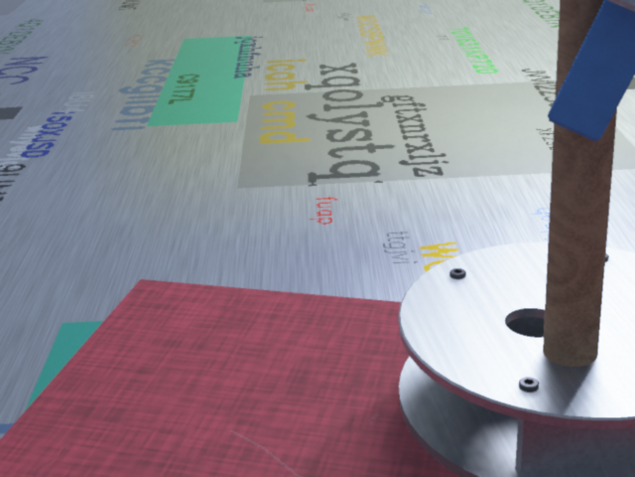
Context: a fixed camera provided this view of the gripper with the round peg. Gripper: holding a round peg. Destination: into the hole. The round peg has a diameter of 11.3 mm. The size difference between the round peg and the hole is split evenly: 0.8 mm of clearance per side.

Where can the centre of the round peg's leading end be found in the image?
(570, 352)
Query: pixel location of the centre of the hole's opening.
(534, 322)
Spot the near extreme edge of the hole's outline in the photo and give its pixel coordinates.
(532, 337)
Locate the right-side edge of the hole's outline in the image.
(563, 325)
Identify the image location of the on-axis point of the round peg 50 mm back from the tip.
(584, 125)
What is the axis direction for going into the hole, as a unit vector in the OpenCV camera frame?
[0.04, 0.90, 0.43]
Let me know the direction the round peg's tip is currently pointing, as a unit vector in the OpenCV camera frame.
[0.06, 0.90, 0.42]
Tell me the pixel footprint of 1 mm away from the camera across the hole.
2.3
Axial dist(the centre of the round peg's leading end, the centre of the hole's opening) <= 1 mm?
Yes
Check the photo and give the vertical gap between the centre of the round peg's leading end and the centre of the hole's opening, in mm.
0.3 mm
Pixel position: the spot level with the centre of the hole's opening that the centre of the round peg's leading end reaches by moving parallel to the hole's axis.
(570, 353)
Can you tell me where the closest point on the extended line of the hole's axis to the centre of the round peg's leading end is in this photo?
(534, 321)
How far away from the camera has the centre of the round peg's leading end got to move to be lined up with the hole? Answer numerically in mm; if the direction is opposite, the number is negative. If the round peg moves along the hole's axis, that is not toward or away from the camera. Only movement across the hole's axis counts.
+11.3
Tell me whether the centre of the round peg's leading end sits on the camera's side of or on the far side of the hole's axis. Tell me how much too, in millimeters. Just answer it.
Camera's side, 11.3 mm
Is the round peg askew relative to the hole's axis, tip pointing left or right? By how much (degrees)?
Right, 1 degree
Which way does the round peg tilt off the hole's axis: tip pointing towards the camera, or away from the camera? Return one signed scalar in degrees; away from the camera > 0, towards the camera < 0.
0
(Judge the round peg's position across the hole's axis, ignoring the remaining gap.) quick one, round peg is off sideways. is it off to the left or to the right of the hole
to the right
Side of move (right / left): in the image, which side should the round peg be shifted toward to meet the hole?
Left
